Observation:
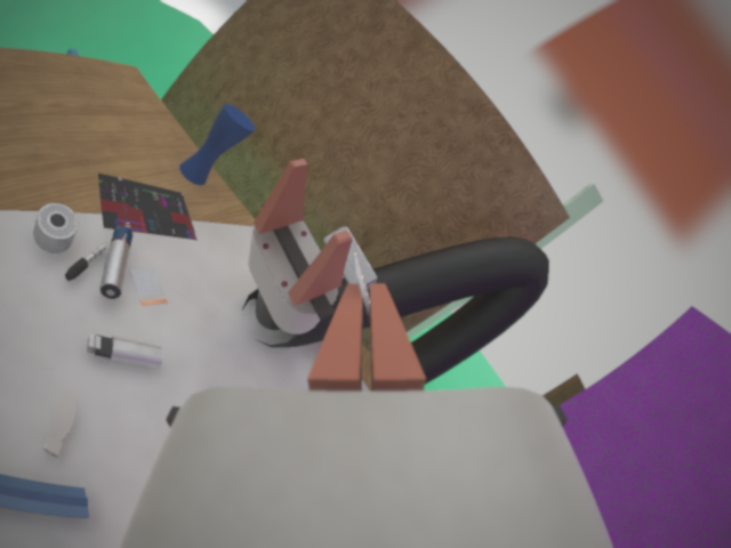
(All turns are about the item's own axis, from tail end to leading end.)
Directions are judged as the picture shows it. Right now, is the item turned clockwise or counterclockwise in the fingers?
counterclockwise
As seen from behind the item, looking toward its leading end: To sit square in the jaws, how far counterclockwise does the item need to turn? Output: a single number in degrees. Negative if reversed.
-14
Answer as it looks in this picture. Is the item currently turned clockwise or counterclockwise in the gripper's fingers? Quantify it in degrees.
counterclockwise, 14 deg
